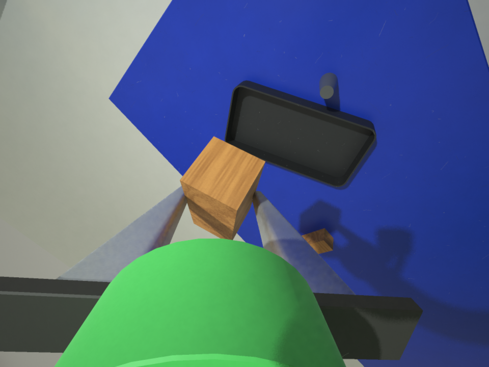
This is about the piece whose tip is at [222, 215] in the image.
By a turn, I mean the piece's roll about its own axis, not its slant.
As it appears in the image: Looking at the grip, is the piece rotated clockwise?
Yes
